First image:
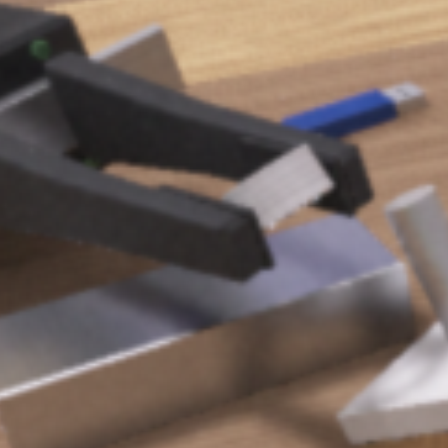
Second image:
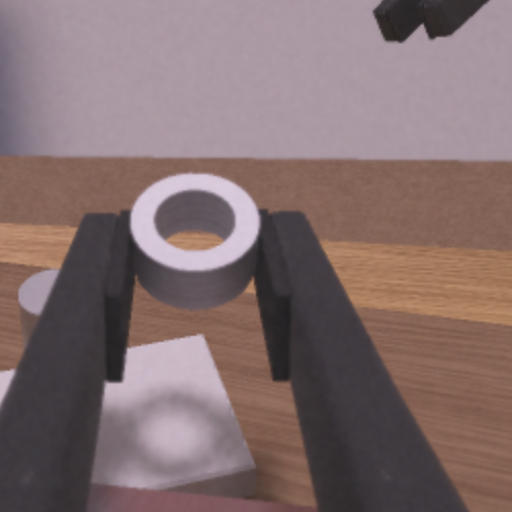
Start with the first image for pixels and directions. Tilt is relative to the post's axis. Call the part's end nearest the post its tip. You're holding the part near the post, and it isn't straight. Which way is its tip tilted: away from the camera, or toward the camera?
toward

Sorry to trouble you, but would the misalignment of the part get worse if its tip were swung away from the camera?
No

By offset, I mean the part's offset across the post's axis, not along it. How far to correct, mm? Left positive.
-24.3 mm

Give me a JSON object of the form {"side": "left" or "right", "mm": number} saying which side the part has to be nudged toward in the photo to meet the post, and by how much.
{"side": "right", "mm": 24.3}

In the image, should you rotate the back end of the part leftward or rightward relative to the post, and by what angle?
Rightward, 6°

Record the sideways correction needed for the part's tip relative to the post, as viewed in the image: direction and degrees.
Left, 6°

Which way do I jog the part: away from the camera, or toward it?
away
